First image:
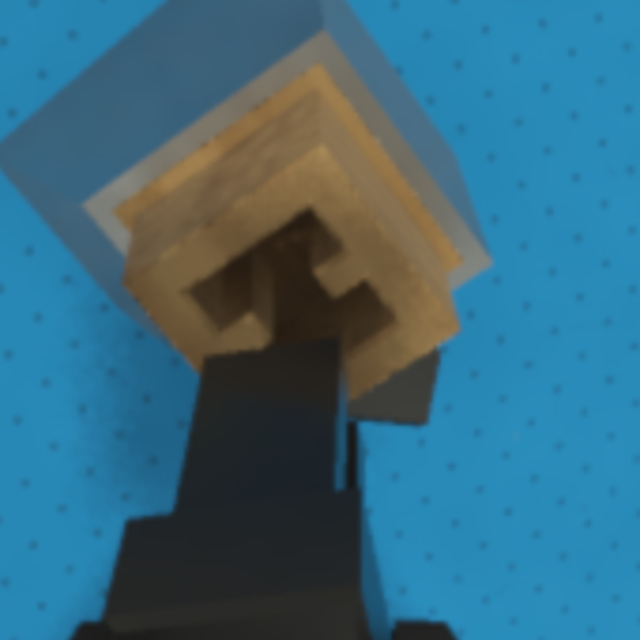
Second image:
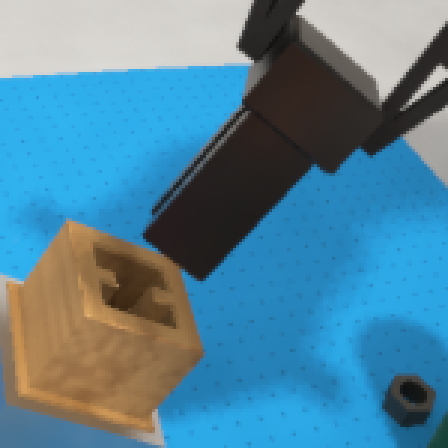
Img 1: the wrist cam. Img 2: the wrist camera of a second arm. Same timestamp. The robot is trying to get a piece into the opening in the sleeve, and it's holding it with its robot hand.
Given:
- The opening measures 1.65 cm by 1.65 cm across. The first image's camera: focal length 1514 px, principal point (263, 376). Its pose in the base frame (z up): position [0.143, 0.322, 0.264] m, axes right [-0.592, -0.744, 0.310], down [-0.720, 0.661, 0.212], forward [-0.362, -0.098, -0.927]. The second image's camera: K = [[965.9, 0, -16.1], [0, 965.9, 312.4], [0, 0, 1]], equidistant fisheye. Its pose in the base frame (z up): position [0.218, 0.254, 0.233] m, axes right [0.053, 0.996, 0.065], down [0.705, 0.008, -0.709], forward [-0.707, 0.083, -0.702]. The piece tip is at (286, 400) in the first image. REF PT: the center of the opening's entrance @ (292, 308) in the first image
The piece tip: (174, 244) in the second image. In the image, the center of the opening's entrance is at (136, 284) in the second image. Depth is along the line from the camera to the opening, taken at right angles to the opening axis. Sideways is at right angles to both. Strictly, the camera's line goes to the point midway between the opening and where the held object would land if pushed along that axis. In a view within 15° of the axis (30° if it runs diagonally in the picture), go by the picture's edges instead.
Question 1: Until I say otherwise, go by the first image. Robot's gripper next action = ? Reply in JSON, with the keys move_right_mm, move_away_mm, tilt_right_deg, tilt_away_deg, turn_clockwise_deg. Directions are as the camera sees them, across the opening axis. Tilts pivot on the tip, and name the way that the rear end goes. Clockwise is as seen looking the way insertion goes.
{"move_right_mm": 1.0, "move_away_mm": -7.0, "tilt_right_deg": 4, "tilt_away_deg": -3, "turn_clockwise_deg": -25}
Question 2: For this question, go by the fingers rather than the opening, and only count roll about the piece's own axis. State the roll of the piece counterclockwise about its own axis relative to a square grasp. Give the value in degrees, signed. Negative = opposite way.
11.6
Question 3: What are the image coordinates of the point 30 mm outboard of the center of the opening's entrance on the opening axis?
(298, 442)
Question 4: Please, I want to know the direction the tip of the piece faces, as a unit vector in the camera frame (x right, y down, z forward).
[0.06, -0.49, 0.87]
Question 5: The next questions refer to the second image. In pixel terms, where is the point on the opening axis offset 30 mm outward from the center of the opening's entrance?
(226, 170)
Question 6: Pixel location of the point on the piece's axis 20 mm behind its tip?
(240, 172)
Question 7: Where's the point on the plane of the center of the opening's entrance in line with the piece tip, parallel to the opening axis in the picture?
(151, 273)
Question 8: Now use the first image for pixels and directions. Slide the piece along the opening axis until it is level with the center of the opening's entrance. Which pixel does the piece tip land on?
(285, 366)
